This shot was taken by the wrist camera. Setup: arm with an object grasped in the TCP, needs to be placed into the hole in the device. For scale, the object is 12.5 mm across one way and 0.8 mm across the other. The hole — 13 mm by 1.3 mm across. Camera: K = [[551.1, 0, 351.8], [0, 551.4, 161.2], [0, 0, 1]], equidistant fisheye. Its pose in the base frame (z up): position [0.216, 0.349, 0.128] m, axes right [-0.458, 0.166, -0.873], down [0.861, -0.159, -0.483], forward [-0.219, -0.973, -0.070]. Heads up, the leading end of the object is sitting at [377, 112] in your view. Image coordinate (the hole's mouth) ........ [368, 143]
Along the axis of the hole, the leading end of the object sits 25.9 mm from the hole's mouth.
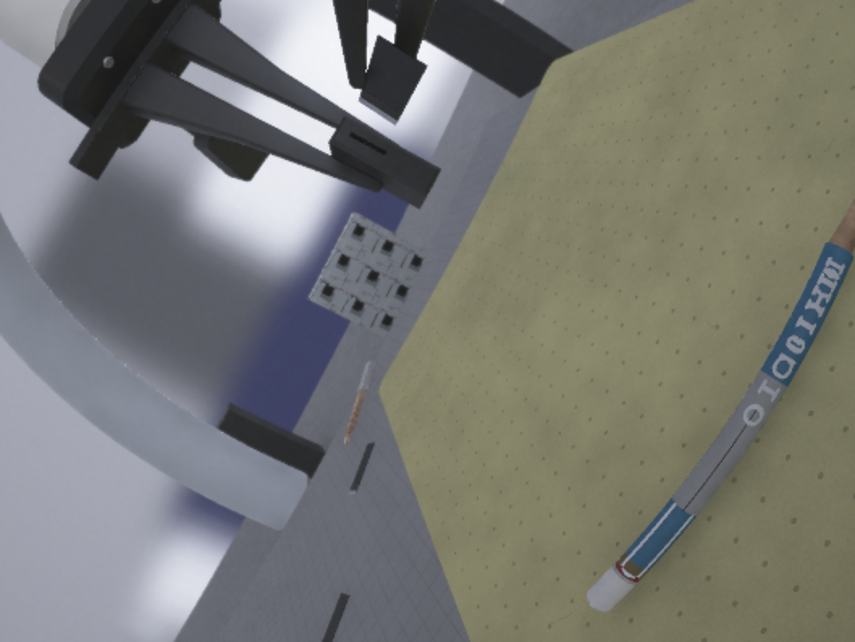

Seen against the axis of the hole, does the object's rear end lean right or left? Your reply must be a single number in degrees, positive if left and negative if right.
-7

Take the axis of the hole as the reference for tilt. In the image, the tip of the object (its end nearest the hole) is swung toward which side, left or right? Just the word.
left

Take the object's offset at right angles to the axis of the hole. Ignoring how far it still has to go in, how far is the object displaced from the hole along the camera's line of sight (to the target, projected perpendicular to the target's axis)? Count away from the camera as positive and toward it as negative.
+1.2 mm

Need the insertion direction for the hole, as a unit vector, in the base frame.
[0.00, -0.98, -0.22]

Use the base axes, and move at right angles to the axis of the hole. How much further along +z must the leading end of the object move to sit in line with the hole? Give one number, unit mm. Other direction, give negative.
1.8

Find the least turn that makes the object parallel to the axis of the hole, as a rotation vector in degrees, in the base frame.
[7, 0, -2]

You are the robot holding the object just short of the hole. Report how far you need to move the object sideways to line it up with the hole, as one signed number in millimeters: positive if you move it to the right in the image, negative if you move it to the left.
-2.7 mm

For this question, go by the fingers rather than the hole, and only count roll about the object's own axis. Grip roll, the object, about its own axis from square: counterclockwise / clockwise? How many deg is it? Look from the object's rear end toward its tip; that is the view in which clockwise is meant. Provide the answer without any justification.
clockwise, 27 degrees
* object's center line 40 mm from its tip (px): [402, 51]
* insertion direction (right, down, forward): [0.03, 0.26, 0.96]
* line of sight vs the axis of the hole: 17 degrees
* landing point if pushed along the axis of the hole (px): [376, 140]
